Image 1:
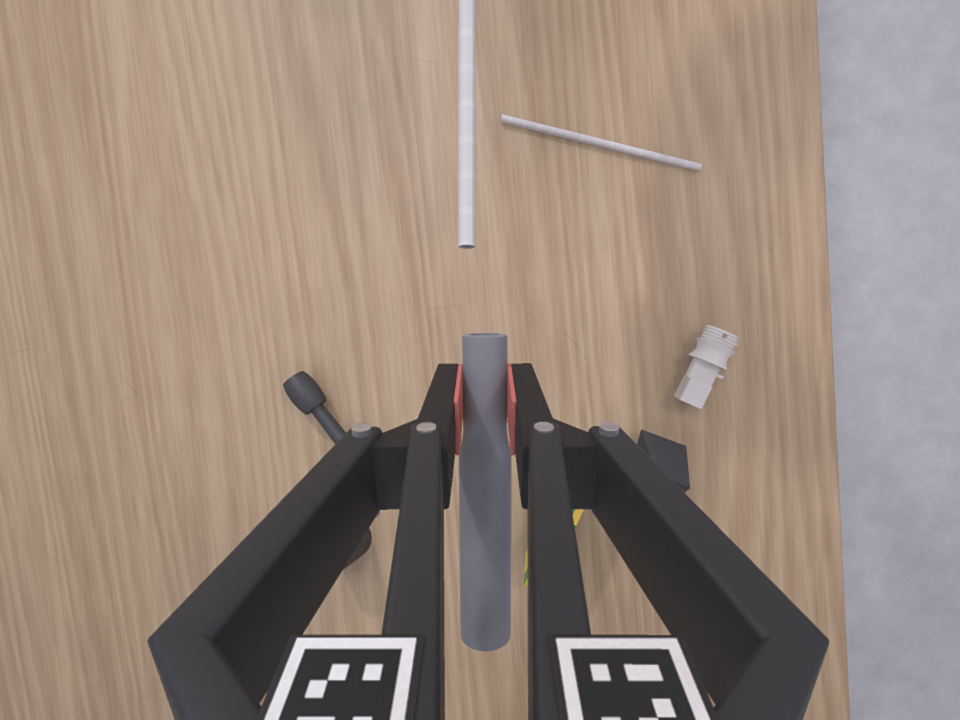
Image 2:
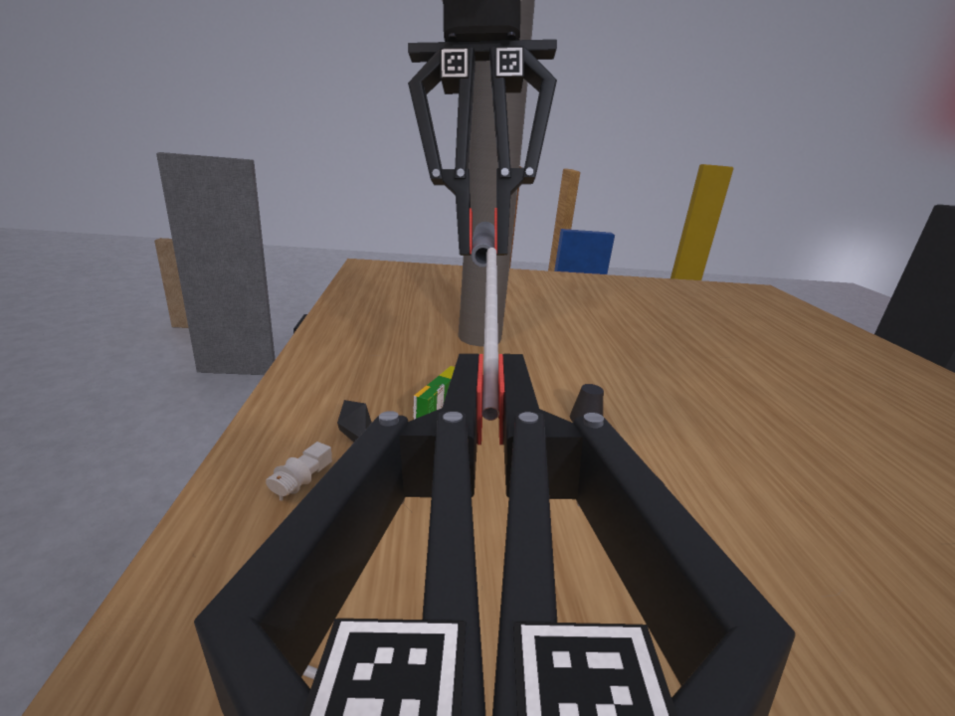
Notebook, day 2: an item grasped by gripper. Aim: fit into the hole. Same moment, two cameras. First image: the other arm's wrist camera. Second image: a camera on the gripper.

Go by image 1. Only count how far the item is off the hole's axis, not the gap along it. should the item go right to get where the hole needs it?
yes
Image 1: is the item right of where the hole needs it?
no
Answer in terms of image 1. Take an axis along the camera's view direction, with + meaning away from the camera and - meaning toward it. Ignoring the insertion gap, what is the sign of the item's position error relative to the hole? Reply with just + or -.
-
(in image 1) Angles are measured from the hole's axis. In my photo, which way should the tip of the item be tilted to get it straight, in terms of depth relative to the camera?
Away from the camera
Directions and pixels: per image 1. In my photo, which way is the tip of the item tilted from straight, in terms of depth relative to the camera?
Toward the camera
